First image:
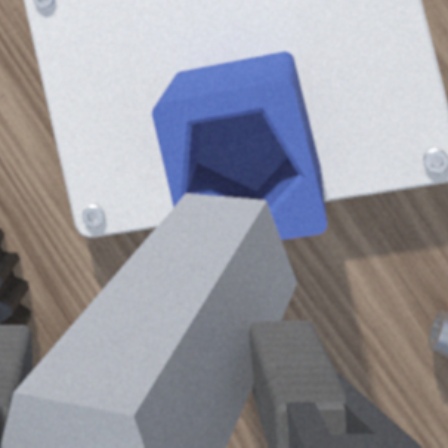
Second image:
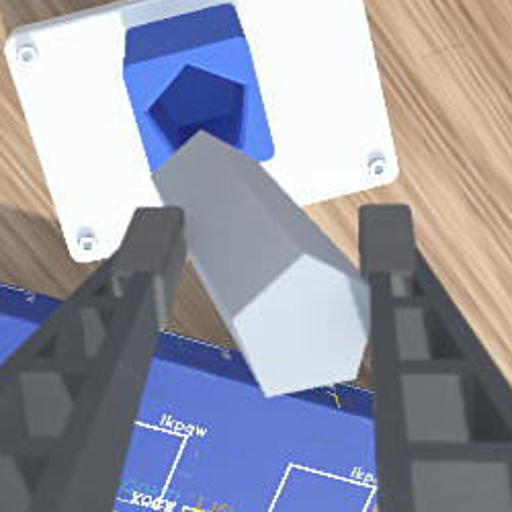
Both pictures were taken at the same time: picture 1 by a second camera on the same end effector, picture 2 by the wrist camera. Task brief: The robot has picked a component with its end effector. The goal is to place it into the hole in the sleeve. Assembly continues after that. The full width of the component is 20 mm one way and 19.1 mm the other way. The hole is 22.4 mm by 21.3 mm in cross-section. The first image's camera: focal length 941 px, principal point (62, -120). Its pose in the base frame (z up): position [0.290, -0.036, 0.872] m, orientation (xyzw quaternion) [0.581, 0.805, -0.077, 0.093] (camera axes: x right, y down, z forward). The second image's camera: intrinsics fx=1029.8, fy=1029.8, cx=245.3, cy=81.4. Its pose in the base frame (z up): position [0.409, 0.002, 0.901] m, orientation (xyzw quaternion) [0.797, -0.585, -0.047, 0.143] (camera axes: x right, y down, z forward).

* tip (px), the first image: (228, 253)
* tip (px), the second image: (205, 184)
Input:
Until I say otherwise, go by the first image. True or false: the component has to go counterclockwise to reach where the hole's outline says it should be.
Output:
True.
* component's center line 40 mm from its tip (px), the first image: (140, 393)
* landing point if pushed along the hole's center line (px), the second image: (194, 111)
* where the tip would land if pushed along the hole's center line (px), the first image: (243, 171)
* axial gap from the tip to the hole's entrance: 43.2 mm
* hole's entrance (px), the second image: (200, 114)
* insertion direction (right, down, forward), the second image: [-0.09, -0.28, 0.95]
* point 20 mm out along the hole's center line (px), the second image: (205, 144)
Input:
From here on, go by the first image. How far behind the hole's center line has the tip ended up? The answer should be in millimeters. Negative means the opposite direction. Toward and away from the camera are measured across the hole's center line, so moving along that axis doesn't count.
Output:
0.5
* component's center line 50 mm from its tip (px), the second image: (289, 303)
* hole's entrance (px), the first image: (237, 167)
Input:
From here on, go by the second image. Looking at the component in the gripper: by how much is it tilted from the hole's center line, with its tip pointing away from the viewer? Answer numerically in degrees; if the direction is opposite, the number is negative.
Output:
1
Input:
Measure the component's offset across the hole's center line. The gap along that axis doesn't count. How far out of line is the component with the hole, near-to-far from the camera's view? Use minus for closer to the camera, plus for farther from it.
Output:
-0.9 mm
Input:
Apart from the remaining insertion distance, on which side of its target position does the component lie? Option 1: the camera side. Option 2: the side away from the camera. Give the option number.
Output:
1
